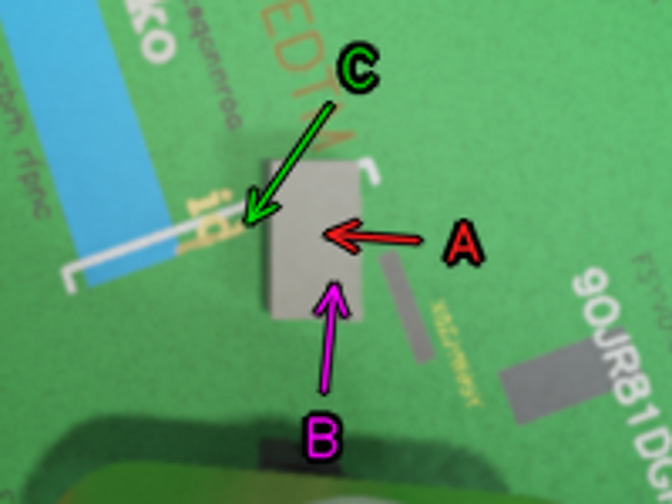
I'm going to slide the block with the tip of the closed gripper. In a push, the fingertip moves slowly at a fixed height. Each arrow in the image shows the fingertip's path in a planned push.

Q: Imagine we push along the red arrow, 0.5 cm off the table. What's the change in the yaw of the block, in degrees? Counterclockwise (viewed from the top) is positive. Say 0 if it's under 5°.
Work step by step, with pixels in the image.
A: The push goes from [418, 240] to [329, 234].
In the image, it goes mostly left.
The center of mass is at [310, 235]. Projected to the push's height, it's at [307, 232].
The push's line passes through the center of mass.
Pushing left, through the center of mass, slides it with almost no turn.
Answer: 0
